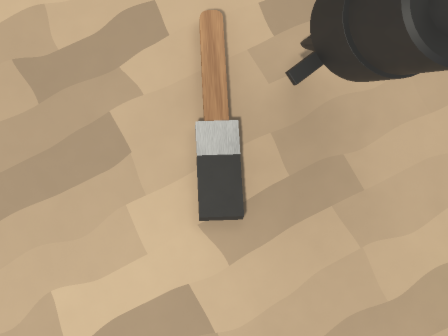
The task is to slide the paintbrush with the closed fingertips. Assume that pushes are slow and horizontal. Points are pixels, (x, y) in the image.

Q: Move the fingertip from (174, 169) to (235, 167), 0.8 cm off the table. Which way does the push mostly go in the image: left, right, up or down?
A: right

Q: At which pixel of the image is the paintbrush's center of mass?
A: (216, 122)

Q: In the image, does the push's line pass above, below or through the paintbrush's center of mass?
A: Below it

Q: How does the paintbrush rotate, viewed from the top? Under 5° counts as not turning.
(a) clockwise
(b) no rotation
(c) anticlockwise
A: c
